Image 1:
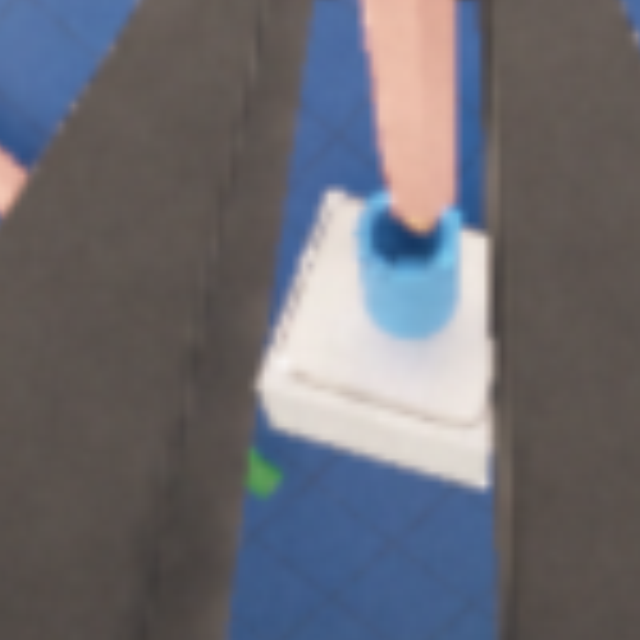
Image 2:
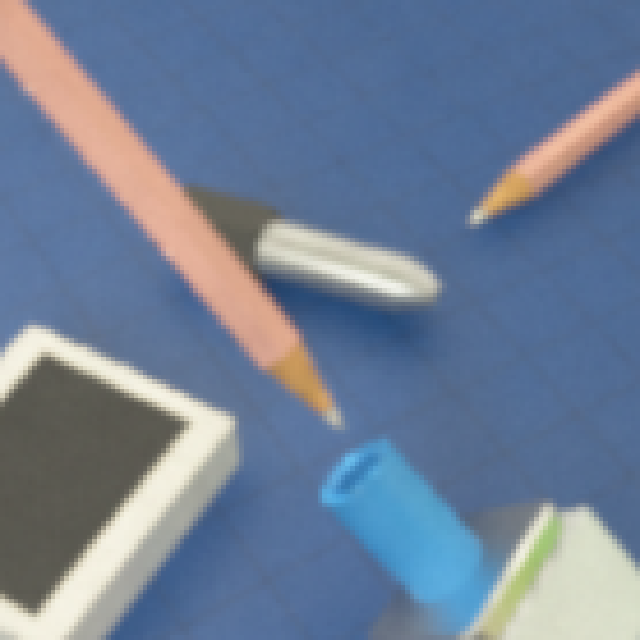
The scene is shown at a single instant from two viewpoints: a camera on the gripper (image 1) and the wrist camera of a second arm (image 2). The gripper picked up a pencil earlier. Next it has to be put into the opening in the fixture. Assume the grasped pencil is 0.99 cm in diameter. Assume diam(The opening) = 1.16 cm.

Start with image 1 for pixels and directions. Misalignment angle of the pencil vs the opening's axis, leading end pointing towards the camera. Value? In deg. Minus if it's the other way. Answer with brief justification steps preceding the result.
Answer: Leading end at [423, 229]
50 mm back along its center line: [415, 109]
If it were straight, that would be at [418, 71]
The difference has a component of 36.3 px closer to the camera
At about 7.44 px/mm, that's 36.3 / 7.44 = 4.9 mm
Its back end leans asin(4.9 / 50) = 6° that way, so its leading end points farther from the camera
Final answer: -6
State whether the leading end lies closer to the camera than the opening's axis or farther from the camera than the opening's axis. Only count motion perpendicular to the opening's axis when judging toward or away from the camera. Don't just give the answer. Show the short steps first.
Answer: Image 1: leading end at [423, 229], opening at [407, 231]
Image 2: leading end at [341, 427], opening at [354, 471]
Let g be the gap along the axis, d the offset away from image 1's camera, and s the offset to the right in image 1
s ≈ 2.4 mm
In image 1 it looks 0.2 mm out along the axis: 0.38 g + 0.93 d - 0.01 s = 0.2
In image 2 it looks 7.6 mm out along the axis: 0.94 g + 0.22 d + 0.26 s = 7.6
Solving: g = 8.1 mm, d = -3.1 mm
Final answer: closer
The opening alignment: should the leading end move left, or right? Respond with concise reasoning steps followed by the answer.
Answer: Leading end at [423, 229], opening at [407, 231]
Gap along the axis ≈ 8.1 mm
Pushed straight in, it lands at [424, 249]
Its miss has a component of 16.2 px right
Scale that way ≈ 6.63 px/mm
Offset = 16.2 / 6.63 = 2.4 mm
Final answer: left
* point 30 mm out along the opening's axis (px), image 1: [402, 148]
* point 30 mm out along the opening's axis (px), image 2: [245, 357]
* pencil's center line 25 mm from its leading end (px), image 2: [258, 326]
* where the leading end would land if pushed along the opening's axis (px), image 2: [369, 457]
